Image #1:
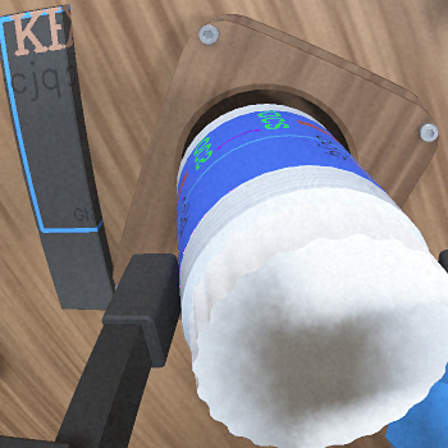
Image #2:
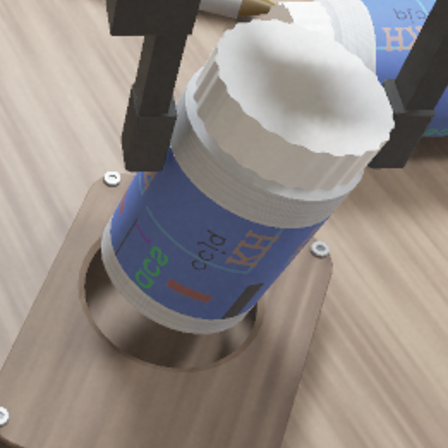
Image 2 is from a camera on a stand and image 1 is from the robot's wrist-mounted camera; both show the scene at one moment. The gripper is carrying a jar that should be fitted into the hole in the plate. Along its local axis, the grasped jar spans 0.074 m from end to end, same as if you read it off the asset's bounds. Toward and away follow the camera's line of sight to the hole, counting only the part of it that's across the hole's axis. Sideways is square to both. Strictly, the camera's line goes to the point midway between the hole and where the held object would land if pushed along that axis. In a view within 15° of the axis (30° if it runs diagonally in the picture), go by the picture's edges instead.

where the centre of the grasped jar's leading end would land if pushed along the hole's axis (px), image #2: (169, 287)
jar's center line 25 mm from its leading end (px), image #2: (213, 215)
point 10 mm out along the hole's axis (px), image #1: (262, 188)
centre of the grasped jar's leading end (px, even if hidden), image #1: (261, 184)
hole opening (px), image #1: (265, 174)
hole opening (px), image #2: (171, 290)
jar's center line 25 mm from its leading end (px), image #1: (277, 224)
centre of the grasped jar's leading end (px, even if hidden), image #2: (175, 268)

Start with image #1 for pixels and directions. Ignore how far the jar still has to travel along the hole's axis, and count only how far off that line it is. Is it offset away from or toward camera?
Toward

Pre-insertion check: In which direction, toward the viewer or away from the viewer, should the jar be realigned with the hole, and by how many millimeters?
Away from the viewer, 1 mm
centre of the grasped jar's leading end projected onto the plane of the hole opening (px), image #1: (264, 170)

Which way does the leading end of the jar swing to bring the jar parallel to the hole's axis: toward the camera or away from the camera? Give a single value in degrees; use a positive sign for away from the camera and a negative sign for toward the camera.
-5

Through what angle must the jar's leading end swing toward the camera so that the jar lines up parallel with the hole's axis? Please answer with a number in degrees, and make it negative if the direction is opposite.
5
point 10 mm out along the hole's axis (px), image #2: (177, 271)

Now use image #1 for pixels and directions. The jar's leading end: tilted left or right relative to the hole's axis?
left

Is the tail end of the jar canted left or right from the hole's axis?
right

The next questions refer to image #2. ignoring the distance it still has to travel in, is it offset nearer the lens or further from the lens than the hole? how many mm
further from the lens, 1 mm

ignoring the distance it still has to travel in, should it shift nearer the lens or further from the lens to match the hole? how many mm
nearer the lens, 1 mm
